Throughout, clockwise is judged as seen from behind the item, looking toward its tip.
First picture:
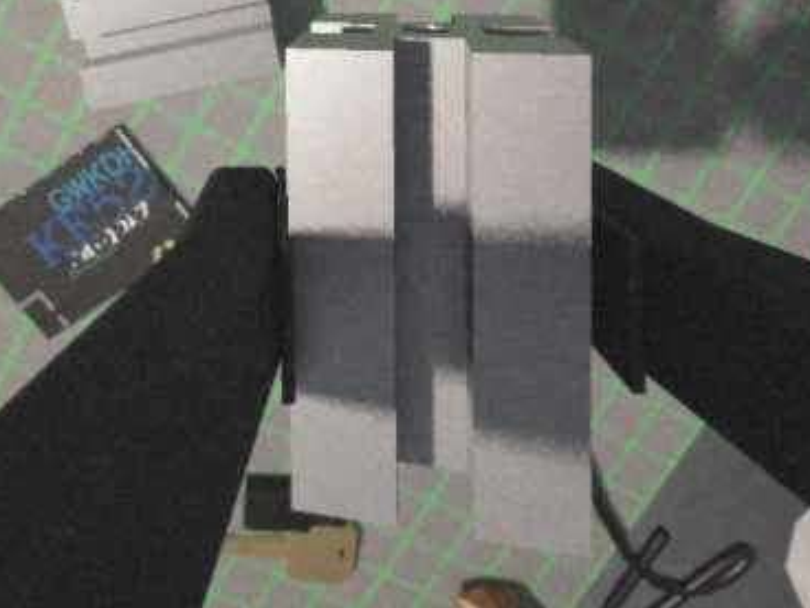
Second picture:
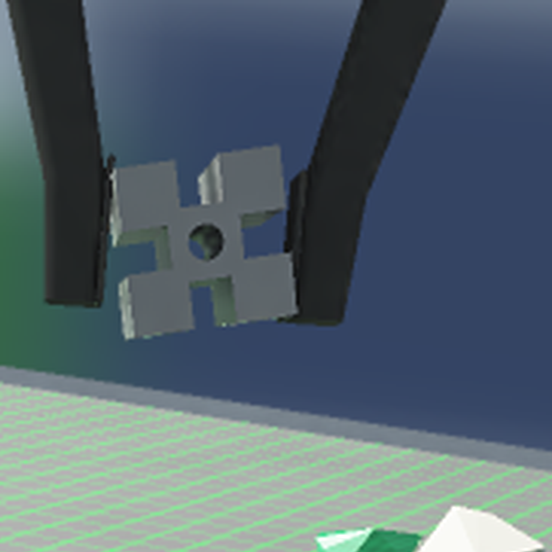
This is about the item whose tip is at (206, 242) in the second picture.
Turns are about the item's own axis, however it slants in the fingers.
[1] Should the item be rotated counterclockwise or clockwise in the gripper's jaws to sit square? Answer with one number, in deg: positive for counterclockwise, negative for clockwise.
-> 12
